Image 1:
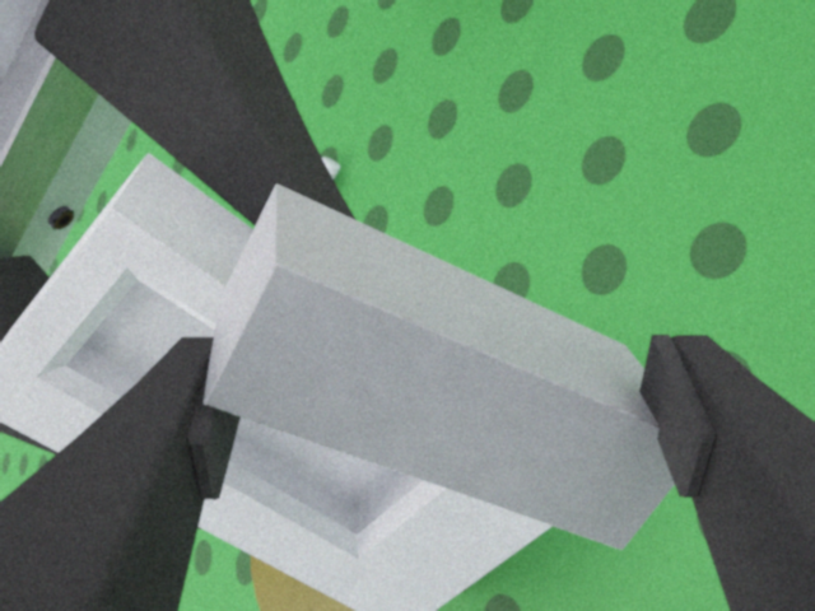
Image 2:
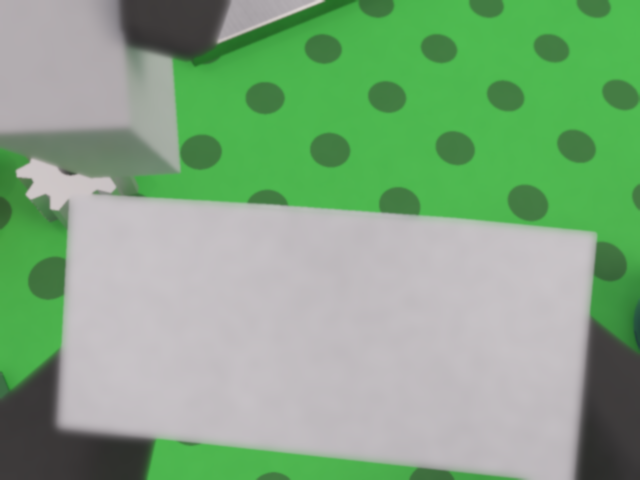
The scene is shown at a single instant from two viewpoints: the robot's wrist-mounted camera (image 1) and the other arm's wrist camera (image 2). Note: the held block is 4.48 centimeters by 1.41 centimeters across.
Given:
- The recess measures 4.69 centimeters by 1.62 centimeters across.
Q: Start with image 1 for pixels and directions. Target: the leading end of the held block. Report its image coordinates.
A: x=434, y=323
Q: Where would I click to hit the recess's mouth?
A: x=258, y=432
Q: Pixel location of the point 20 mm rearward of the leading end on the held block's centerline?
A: x=473, y=426
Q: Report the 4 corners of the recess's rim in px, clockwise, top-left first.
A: x=133, y=288, x=434, y=483, x=356, y=545, x=59, y=375
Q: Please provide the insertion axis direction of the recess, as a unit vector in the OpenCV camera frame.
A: [-0.04, -0.53, 0.85]
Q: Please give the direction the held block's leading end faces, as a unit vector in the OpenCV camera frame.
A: [-0.15, -0.44, 0.88]
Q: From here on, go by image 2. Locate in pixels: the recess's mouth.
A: x=330, y=210
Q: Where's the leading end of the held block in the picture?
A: x=104, y=160
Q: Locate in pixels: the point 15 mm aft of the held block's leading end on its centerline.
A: x=95, y=38
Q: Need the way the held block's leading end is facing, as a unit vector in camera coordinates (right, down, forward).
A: [0.07, 1.00, 0.02]
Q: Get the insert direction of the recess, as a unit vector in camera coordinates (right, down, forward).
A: [-0.07, 1.00, 0.05]
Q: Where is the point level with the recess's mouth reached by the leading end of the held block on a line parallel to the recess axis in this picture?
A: x=102, y=193
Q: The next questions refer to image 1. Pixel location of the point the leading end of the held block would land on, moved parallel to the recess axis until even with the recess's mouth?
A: x=431, y=303
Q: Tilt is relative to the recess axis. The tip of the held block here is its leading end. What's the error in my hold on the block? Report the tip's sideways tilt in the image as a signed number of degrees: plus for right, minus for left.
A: -6°
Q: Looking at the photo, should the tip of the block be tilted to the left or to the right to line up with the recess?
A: To the right.
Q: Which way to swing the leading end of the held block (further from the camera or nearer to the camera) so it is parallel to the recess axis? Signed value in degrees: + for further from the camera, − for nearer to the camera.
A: -6
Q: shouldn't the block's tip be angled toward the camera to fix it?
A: yes
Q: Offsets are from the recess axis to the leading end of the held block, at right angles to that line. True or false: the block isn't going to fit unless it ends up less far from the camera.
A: False
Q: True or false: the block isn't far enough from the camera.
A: True
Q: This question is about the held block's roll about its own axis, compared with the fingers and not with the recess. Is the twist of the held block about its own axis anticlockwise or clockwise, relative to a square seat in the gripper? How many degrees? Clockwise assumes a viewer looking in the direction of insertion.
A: clockwise, 29°
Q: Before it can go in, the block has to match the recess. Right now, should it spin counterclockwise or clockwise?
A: clockwise
